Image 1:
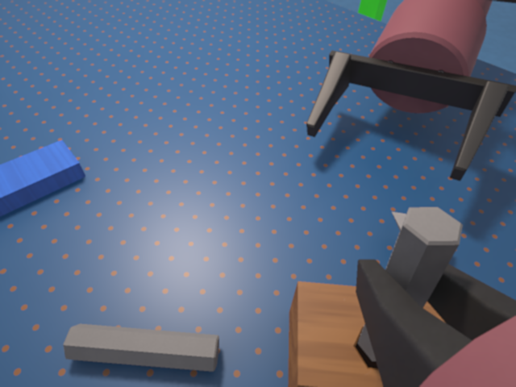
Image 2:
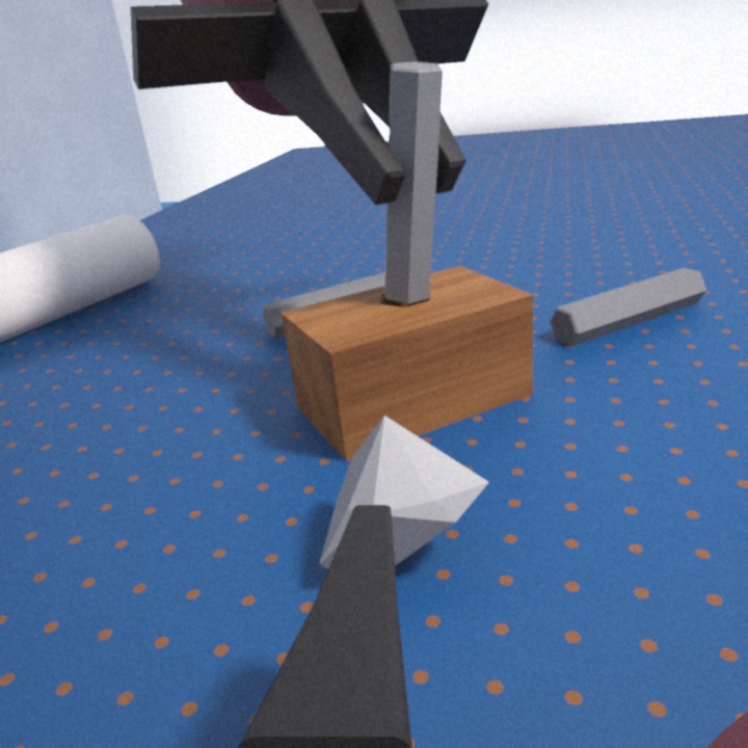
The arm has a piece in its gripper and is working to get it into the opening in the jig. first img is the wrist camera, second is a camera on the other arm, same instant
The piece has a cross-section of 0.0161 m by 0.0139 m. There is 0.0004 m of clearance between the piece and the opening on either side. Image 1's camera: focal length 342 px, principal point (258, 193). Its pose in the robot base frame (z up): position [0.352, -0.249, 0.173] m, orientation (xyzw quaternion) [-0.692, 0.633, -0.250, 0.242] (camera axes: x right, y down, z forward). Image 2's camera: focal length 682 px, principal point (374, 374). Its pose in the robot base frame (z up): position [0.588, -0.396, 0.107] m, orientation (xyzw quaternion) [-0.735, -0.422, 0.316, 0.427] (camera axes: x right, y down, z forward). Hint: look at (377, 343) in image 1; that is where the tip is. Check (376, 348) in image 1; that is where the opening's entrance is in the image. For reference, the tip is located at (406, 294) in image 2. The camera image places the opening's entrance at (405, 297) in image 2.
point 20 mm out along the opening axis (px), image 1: (393, 330)
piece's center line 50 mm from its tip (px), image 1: (413, 266)
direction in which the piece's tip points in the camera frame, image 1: [0.01, 0.76, 0.65]
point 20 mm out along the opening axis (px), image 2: (399, 237)
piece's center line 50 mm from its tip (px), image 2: (413, 137)
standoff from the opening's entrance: 1 mm
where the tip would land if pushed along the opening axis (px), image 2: (406, 298)
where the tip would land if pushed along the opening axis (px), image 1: (376, 344)
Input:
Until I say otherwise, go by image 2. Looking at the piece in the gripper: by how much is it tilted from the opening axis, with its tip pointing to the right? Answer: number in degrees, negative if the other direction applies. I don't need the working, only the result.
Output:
-6.9
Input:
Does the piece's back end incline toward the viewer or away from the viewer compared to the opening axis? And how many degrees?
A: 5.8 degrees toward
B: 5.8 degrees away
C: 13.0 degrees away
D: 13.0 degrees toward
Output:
A
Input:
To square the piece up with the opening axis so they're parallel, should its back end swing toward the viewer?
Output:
no
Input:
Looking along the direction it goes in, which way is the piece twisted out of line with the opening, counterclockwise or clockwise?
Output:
It's twisted 4.2° counterclockwise out of line.
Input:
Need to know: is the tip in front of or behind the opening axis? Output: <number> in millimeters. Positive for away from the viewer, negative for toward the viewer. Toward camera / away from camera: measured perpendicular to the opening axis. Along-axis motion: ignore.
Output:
-1
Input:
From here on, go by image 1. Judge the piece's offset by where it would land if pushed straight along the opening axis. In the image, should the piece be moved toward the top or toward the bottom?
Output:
Bottom
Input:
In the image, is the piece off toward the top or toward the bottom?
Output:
Top
